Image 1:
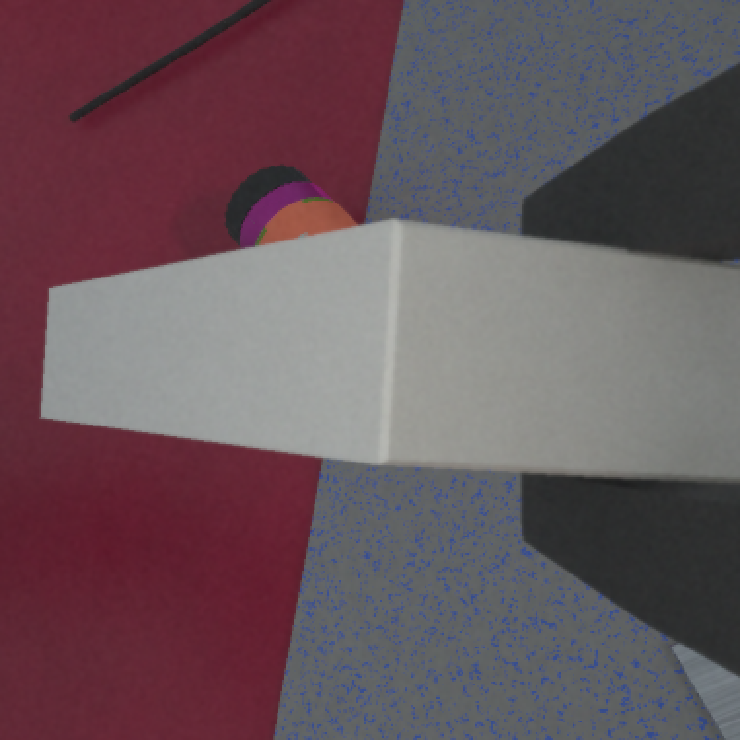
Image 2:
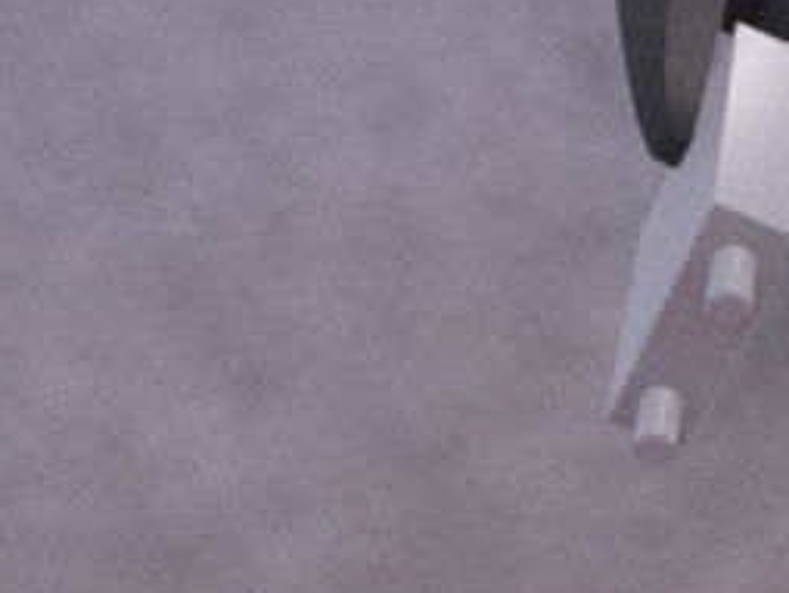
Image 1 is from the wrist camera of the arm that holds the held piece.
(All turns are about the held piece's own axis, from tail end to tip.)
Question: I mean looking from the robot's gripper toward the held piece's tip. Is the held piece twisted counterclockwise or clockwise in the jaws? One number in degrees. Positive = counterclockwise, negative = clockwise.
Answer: -4
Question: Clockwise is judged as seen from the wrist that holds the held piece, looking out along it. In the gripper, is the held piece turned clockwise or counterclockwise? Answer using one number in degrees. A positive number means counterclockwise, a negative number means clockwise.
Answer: -4
